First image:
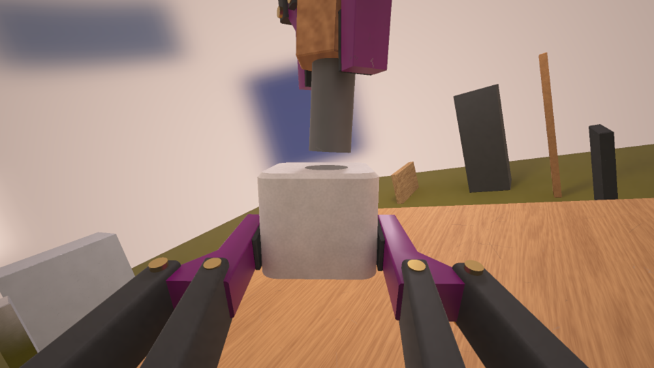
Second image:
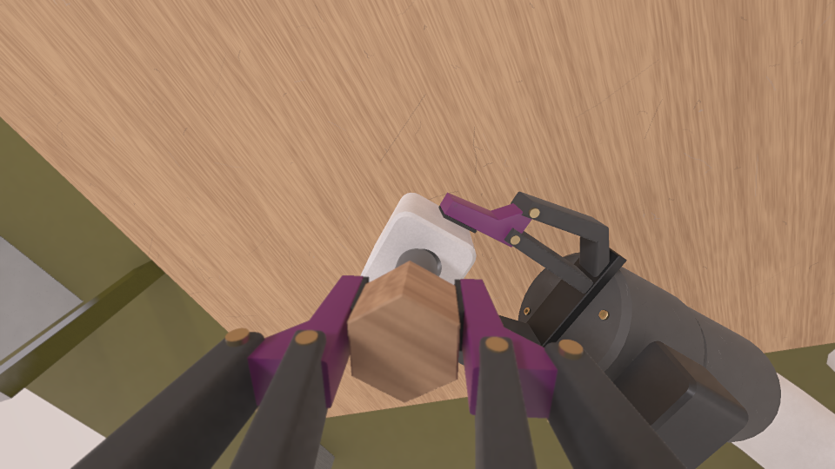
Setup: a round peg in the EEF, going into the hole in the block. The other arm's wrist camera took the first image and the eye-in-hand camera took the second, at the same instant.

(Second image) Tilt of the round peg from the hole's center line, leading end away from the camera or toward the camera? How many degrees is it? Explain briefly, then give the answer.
If it were straight, the round peg would be seen about 25° from end-on
It's seen about 22° from end-on
Its tail end leans 25 - 22 = 3° toward the camera, so its leading end points away from the camera
So: away, 3°
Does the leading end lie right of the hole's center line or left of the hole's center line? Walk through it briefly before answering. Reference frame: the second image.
Leading end at [416, 268], hole at [421, 267]
Gap along the axis ≈ 5.8 mm
Pushed straight in, it lands at [417, 262]
Its miss has a component of 4.5 px left
Scale that way ≈ 2.43 px/mm
Offset = 4.5 / 2.43 = 1.9 mm
So: left
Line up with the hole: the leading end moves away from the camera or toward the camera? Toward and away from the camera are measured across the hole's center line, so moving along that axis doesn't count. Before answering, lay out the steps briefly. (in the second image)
The second image: leading end at [416, 268], hole at [421, 267]
The first image: leading end at [329, 151], hole at [326, 167]
Let g be the gap along the axis, d the offset away from the second image's camera, and s the offset to the right in the second image
s ≈ -1.9 mm
In the second image it looks 0.4 mm out along the axis: 0.43 g + 0.9 d + 0.01 s = 0.4
In the first image it looks 6.1 mm out along the axis: 0.99 g - 0.04 d - 0.11 s = 6.1
Solving: g = 5.9 mm, d = -2.3 mm
So: away
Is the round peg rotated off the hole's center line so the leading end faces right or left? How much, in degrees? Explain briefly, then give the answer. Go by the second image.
Leading end at [416, 268]
50 mm back along its center line: [405, 341]
If it were straight, that would be at [406, 352]
The difference has a component of 2.6 px left
At about 3.97 px/mm, that's 2.6 / 3.97 = 0.7 mm
Its tail end leans asin(0.7 / 50) = 1° that way, so its leading end points right
So: right, 1°
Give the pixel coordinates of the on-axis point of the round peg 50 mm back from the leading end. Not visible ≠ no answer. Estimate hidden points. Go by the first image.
[336, 12]
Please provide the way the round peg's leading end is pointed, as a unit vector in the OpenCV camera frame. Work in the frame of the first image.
[-0.05, 0.99, 0.14]
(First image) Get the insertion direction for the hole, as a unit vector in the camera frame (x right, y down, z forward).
[0.01, 0.98, 0.18]
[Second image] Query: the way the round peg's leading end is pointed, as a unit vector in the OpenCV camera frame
[0.05, -0.27, 0.96]
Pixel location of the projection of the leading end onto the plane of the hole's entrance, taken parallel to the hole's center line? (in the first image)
[329, 166]
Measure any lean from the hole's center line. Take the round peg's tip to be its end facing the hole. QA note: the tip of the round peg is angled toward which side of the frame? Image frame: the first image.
Left
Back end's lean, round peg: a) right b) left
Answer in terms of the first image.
a
